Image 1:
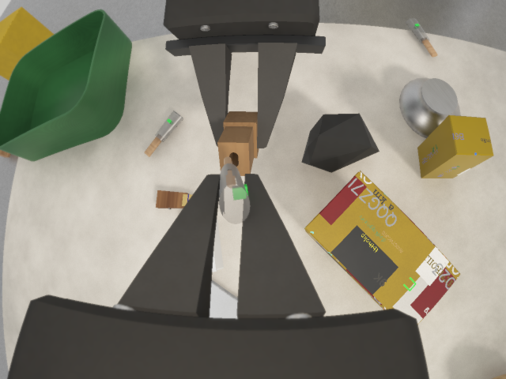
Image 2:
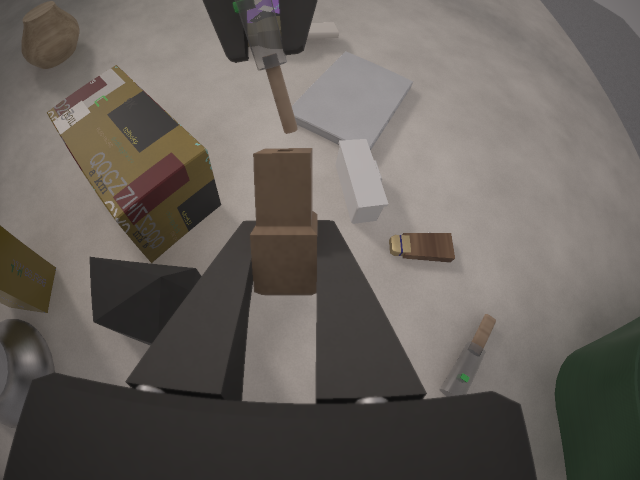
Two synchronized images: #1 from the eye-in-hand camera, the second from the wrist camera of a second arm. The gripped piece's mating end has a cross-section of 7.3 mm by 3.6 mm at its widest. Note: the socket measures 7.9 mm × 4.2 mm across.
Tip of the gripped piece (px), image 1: [228, 164]
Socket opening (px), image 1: [234, 159]
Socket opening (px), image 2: [285, 150]
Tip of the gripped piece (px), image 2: [290, 129]
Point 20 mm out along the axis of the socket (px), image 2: [284, 77]
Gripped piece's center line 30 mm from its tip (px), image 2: [259, 21]
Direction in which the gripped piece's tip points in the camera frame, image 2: [0.24, 0.82, 0.52]
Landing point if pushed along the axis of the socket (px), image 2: [291, 150]
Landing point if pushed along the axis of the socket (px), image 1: [230, 158]
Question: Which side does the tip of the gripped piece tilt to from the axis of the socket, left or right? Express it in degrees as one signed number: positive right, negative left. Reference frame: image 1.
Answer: -8
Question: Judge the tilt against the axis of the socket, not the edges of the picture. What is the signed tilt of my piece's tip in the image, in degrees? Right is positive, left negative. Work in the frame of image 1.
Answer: -8°
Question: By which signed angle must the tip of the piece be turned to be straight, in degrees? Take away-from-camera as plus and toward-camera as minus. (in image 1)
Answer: -19°
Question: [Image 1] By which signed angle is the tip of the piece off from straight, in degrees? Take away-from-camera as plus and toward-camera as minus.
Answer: +19°
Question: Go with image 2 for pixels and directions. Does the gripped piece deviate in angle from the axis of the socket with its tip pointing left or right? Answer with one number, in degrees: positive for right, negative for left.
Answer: 15
